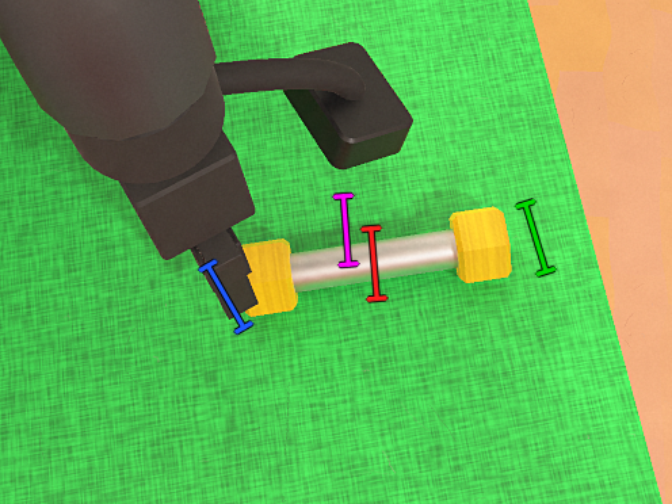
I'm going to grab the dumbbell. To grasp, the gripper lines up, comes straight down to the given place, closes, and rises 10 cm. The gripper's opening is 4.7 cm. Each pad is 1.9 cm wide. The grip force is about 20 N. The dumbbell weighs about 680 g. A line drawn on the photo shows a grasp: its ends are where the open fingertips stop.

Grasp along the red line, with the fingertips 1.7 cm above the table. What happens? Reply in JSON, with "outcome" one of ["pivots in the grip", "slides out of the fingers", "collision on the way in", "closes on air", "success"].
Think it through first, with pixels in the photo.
Open fingertips: (371, 228) and (376, 298)
Way in: clear.
The fingers overlap it by 1.5 cm from their tips.
Width at the pads: 2.4 cm
Once gripped, the pads press on it head-on.
Weight: about 680 g
Center of mass: (374, 260), 0.0 cm horizontally from the middle of where it's gripped
The pads can hold that.
Answer: {"outcome": "success"}
